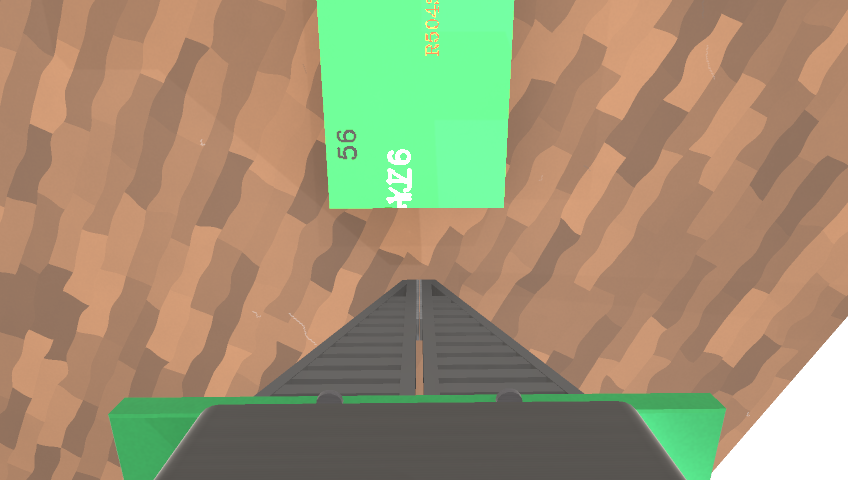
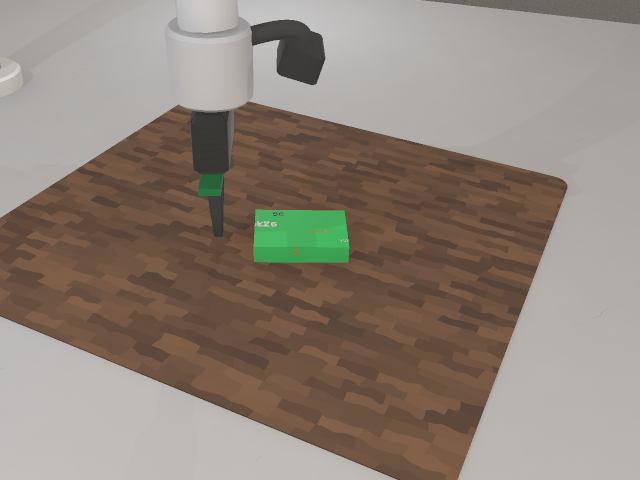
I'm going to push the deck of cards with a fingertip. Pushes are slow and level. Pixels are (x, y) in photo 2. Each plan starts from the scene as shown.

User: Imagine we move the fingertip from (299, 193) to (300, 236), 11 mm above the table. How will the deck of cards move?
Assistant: It slides along with almost no turn.

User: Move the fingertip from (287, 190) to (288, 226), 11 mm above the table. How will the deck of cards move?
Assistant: It slides, and turns counterclockwise by about 15° (seen from above).

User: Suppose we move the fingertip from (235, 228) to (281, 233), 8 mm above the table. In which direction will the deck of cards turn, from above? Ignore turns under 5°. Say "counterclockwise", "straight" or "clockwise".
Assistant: straight

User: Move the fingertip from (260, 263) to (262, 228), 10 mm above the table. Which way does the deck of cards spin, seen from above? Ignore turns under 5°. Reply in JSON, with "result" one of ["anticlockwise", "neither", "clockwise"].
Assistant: {"result": "clockwise"}

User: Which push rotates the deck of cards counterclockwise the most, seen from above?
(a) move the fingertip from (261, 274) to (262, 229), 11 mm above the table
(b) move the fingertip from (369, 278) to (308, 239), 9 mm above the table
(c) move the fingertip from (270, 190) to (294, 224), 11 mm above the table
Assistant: (b)

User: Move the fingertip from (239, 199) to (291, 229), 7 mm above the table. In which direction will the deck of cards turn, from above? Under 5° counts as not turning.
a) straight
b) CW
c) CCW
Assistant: c
